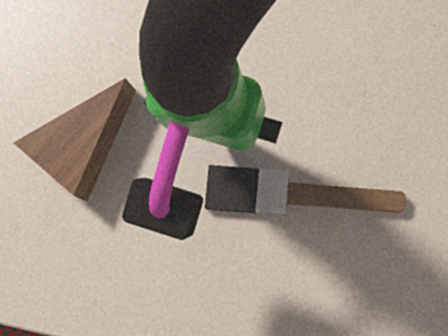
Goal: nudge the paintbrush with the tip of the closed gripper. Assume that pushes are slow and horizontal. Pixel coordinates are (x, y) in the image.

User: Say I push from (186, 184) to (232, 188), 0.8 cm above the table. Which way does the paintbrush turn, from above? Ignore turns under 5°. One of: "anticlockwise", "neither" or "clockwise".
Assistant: neither
